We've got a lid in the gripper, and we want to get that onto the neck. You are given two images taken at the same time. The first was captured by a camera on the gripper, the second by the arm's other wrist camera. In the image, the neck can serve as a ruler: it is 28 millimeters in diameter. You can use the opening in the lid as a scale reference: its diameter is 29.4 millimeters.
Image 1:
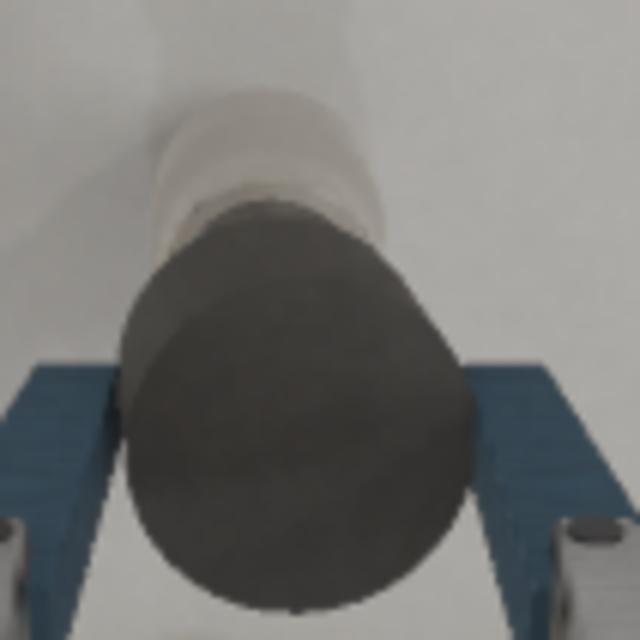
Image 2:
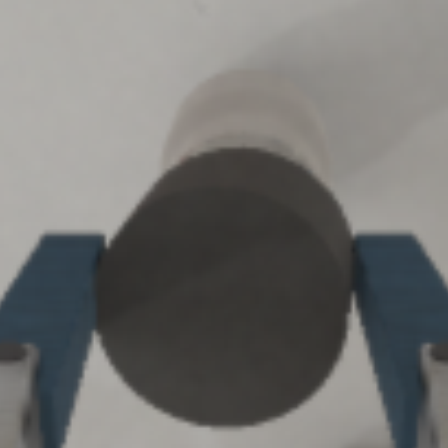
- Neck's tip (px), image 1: (270, 290)
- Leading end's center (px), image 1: (274, 370)
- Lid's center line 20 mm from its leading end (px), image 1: (298, 436)
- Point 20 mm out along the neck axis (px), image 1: (272, 339)
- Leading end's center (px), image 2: (240, 257)
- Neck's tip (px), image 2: (243, 211)
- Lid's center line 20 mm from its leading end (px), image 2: (223, 301)
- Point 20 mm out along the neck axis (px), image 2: (241, 245)
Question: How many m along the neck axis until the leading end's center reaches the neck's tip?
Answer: Unclear at this size: probably 0.0180 to 0.0400 m. A closer look would settle it.
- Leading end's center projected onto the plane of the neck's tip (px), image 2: (243, 207)
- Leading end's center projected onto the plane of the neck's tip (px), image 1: (270, 296)
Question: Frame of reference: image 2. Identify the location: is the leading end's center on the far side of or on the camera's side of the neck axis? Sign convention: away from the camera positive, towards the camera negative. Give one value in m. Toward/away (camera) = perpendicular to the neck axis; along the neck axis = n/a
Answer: -0.0007
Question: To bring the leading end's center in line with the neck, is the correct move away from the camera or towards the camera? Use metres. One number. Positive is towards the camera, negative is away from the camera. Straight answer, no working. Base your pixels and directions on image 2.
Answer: -0.0007
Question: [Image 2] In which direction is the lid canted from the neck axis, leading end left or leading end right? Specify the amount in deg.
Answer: Right, 6 degrees
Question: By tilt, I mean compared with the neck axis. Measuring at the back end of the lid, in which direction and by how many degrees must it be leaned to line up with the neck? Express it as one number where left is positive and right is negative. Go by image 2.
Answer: -6°
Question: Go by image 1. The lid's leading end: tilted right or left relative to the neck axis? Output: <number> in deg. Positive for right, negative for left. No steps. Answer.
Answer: -6
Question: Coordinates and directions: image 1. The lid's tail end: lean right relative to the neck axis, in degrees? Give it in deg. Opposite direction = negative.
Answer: 6
